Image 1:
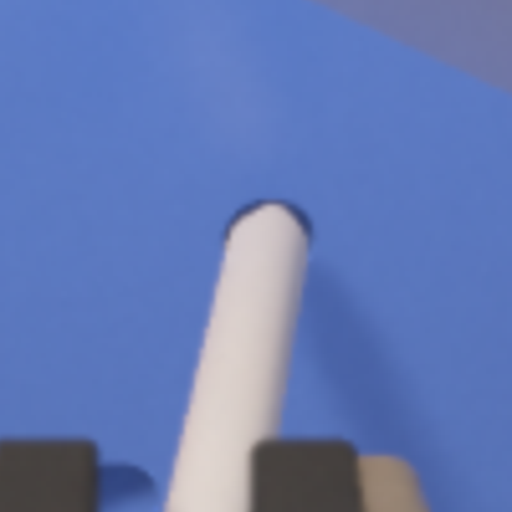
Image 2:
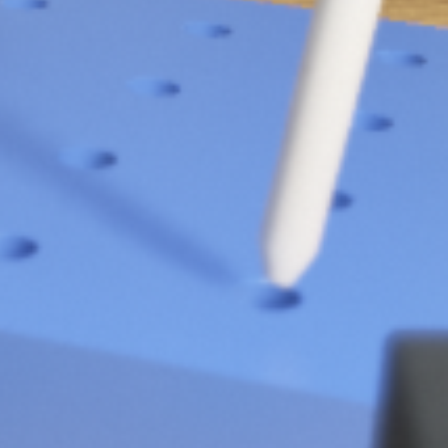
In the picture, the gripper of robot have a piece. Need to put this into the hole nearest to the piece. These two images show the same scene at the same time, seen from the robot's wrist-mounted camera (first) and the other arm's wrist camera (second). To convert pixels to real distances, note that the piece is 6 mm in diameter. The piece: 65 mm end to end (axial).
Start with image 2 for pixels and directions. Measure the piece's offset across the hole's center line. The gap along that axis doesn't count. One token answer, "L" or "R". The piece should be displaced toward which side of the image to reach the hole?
L
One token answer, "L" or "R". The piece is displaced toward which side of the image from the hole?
R
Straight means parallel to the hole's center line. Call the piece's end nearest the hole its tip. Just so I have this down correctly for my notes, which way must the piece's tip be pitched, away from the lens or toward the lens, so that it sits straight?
Away
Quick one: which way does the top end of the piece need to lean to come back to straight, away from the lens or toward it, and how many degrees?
Toward the lens, 4.5°
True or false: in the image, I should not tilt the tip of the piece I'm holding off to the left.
True
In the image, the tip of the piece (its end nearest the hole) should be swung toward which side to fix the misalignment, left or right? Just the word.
right
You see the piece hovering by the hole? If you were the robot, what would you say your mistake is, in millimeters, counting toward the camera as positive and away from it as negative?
+3.5 mm
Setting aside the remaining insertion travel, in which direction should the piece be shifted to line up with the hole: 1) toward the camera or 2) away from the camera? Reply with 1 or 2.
2
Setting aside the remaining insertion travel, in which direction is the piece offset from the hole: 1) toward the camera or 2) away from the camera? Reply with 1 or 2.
1
